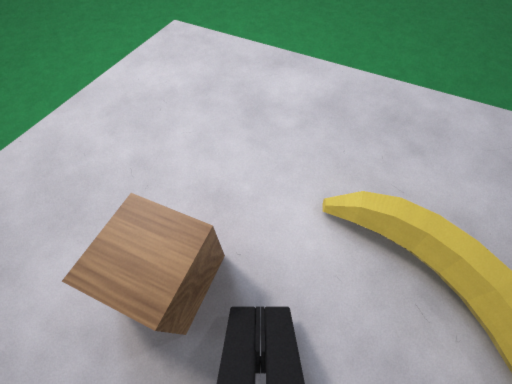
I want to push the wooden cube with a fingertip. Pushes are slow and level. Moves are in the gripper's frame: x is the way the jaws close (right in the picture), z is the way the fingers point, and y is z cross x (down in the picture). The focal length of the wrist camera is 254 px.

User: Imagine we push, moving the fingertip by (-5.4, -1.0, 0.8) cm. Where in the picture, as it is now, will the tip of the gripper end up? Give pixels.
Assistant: (163, 290)

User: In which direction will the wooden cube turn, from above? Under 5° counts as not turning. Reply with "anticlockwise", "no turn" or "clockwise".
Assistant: clockwise

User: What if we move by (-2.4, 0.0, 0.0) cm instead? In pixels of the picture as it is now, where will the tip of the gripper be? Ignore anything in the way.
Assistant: (215, 315)
